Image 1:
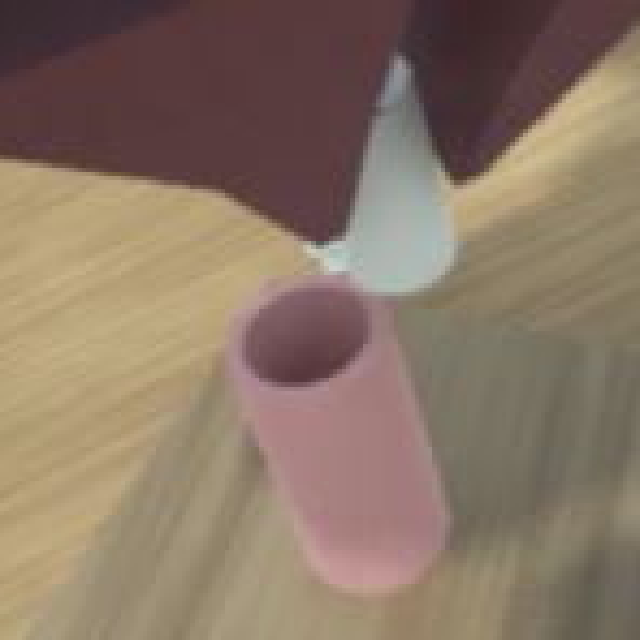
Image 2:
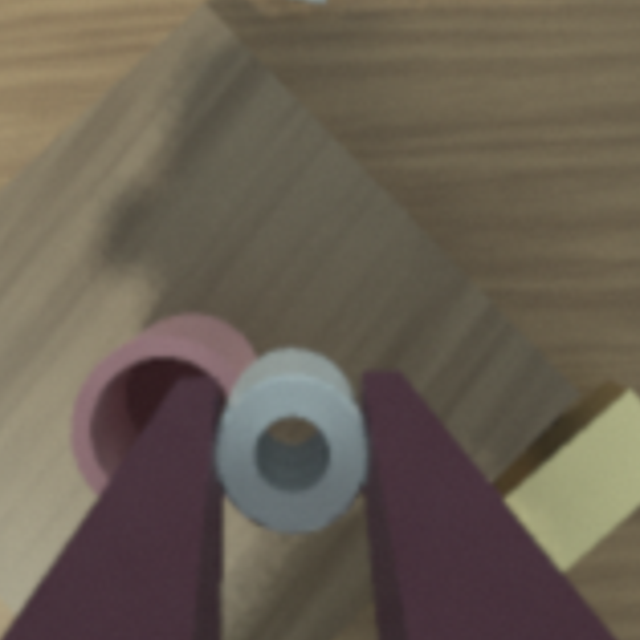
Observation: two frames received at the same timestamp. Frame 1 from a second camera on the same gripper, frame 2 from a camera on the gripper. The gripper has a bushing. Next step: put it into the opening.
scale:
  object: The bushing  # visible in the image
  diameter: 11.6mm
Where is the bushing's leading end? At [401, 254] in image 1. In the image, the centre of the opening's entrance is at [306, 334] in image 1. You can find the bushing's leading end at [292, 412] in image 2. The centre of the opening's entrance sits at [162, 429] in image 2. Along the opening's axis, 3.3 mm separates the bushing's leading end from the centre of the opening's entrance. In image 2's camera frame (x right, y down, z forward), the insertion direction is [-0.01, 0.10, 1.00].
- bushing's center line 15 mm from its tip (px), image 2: [292, 438]
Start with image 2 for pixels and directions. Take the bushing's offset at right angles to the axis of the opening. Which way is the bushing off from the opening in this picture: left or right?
right
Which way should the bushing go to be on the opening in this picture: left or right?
left
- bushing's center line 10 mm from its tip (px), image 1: [380, 182]
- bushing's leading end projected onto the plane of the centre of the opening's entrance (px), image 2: [291, 407]
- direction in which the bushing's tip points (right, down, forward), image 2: [-0.01, 0.10, 0.99]
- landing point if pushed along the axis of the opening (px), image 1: [407, 276]
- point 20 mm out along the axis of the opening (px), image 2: [137, 468]
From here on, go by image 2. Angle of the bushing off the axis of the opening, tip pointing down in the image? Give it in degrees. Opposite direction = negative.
0
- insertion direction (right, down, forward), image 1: [0.22, 0.77, 0.59]
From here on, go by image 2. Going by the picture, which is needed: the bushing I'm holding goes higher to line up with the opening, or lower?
lower
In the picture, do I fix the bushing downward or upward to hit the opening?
Fix it downward in the picture.
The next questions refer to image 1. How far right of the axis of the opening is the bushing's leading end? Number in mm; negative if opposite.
+11.8
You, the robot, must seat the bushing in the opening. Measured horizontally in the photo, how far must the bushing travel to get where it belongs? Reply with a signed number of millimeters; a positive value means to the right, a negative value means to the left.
-11.8 mm
